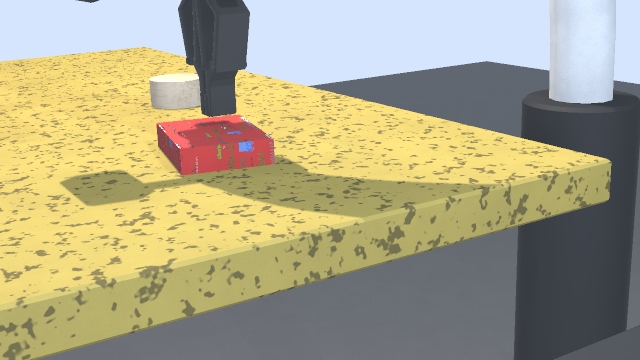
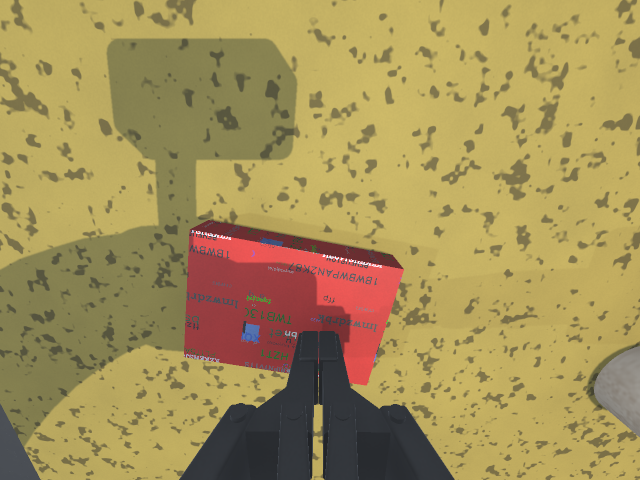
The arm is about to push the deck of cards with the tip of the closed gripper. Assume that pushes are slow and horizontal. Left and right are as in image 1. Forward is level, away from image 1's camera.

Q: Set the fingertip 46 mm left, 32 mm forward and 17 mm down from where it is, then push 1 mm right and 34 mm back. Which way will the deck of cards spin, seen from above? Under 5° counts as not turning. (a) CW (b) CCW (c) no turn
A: b
